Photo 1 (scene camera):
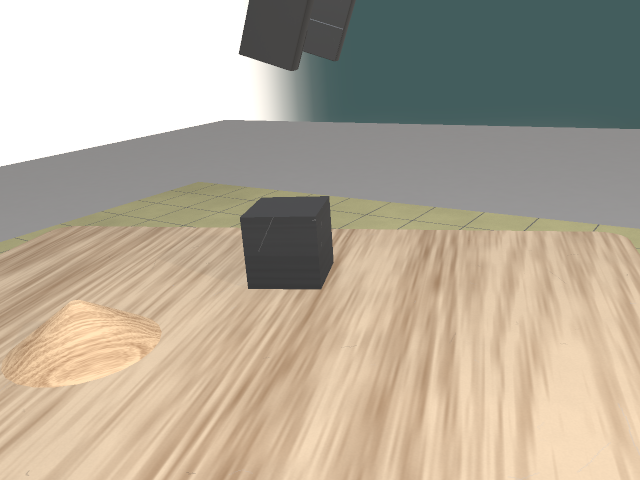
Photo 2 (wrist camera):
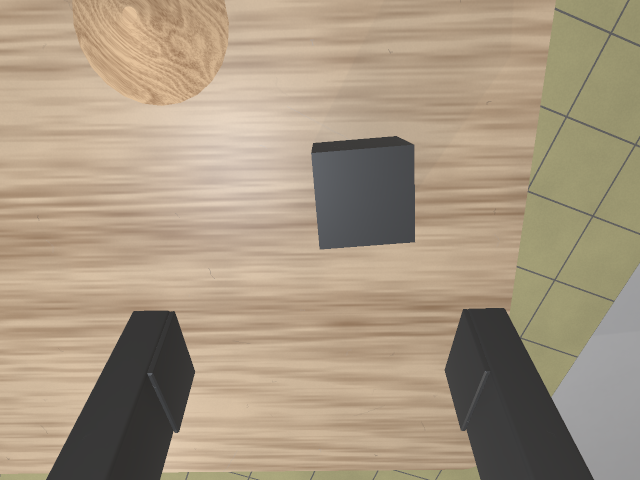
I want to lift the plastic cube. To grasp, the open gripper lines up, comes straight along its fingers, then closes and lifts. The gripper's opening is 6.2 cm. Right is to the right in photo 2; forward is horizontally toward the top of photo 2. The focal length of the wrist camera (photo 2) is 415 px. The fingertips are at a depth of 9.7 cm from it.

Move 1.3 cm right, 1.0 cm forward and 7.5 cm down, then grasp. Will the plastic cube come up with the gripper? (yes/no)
yes
